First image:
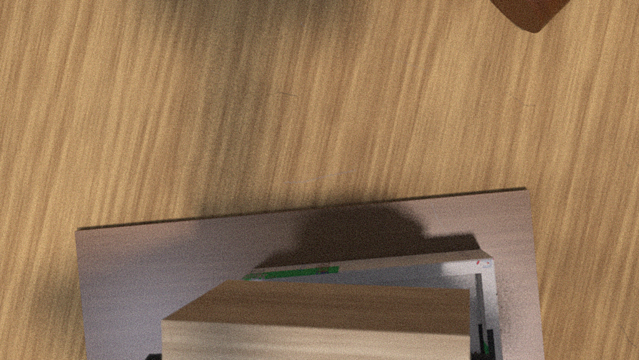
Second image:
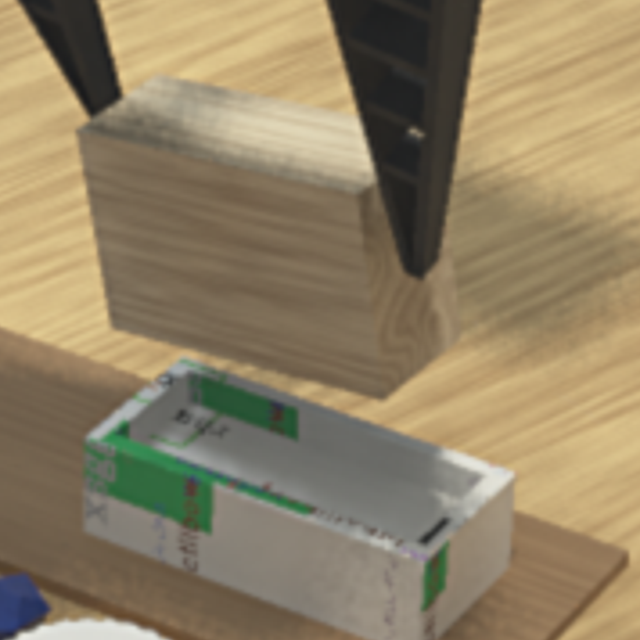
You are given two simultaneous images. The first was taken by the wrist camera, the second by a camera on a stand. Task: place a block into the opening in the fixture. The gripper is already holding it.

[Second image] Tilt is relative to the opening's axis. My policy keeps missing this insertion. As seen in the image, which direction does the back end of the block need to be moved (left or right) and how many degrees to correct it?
Right, 8.7 degrees

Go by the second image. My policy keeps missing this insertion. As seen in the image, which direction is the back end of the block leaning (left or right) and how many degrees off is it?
Left, 8.7 degrees

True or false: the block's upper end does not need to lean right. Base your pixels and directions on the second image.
false

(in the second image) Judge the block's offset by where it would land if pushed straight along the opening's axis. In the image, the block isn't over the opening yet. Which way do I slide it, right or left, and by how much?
Right, 3.2 mm

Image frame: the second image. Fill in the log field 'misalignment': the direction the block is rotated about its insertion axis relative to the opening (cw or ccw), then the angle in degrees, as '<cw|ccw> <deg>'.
cw 5.4

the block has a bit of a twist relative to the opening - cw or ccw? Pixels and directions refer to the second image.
cw

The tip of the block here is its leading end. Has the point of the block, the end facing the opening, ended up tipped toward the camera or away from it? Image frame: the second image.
Toward the camera

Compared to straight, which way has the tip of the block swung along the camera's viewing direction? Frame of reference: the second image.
Toward the camera

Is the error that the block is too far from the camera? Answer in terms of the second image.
Yes

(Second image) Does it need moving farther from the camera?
No.
